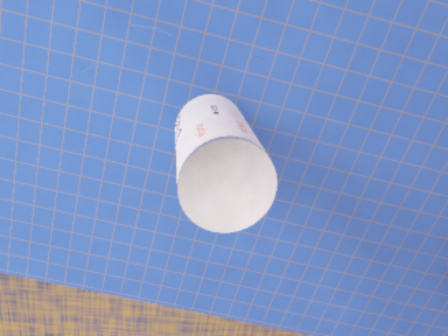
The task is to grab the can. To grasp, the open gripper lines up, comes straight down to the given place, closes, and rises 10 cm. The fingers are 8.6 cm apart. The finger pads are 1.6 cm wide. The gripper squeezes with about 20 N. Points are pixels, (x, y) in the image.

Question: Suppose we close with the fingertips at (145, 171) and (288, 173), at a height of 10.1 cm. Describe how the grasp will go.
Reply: It's held firmly, and lifts cleanly.
